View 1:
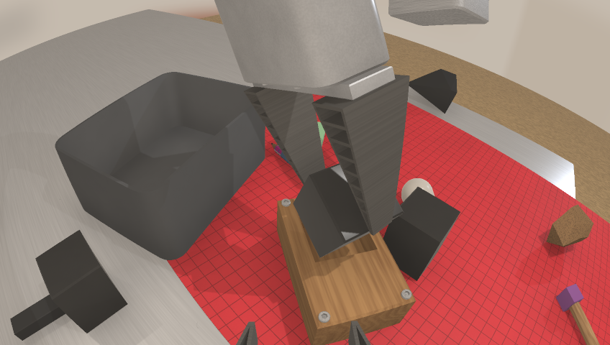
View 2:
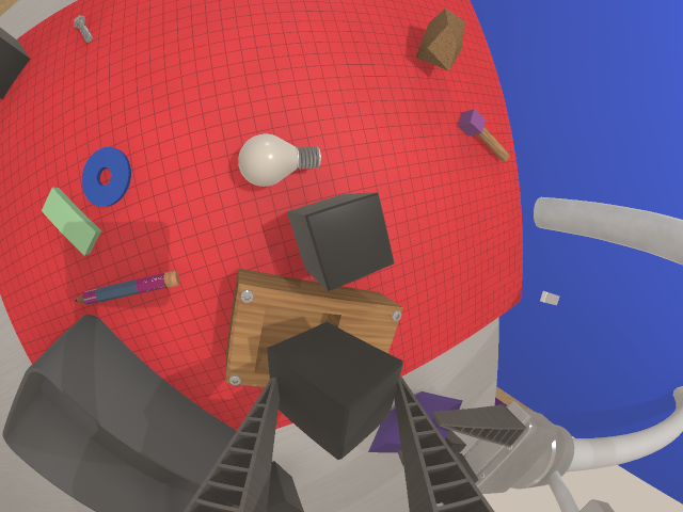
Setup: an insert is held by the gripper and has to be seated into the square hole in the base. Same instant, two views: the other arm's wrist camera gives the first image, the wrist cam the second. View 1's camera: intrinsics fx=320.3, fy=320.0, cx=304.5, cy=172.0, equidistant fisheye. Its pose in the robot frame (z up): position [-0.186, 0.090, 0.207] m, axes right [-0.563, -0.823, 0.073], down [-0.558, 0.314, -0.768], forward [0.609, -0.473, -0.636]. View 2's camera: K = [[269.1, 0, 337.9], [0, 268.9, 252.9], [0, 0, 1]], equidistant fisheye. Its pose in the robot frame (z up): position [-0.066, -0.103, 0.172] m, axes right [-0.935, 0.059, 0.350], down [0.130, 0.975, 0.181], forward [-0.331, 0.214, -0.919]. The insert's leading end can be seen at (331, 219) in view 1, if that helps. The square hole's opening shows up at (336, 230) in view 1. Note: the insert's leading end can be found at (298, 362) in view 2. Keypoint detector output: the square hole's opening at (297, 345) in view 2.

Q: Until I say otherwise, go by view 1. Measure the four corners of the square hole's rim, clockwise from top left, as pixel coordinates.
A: (297, 212), (354, 204), (377, 249), (315, 262)
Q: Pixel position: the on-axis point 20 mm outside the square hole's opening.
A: (340, 211)
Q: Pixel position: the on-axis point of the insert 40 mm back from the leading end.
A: (351, 200)
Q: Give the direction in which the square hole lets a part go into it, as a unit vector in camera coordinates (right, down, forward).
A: [-0.07, 0.77, 0.64]
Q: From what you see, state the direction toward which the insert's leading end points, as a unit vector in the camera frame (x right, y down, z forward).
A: [-0.20, 0.39, 0.90]
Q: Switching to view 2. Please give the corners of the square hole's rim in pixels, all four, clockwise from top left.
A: (266, 305), (341, 314), (323, 377), (254, 373)
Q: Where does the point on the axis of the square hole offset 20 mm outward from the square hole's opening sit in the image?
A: (305, 363)
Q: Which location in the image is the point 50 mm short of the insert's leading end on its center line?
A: (370, 412)
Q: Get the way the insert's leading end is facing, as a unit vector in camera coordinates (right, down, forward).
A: [-0.73, -0.23, 0.64]
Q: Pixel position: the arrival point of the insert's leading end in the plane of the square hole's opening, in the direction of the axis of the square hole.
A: (293, 351)
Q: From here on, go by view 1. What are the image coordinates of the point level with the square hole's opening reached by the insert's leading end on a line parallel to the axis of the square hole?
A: (329, 230)
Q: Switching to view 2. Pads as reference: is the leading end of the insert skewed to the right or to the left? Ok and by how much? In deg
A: Left, 46°
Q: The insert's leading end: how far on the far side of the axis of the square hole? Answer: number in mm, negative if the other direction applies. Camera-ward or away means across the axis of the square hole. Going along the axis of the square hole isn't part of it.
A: +3
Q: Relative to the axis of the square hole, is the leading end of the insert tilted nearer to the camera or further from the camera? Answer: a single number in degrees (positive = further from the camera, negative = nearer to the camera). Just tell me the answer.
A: -14
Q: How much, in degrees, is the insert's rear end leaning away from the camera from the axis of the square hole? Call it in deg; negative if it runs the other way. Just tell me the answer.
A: +14
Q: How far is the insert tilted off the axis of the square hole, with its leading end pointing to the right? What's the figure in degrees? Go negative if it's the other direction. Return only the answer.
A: -24
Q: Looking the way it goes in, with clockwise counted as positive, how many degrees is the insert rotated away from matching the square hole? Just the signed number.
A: -15
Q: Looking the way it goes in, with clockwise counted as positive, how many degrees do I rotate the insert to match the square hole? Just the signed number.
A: +15
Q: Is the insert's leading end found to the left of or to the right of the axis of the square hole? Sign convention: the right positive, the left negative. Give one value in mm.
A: -4
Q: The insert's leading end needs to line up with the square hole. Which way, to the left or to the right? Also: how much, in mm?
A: Right, 4 mm
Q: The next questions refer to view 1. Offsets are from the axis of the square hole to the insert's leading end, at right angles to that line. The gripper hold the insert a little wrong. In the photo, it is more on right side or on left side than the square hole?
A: Left side
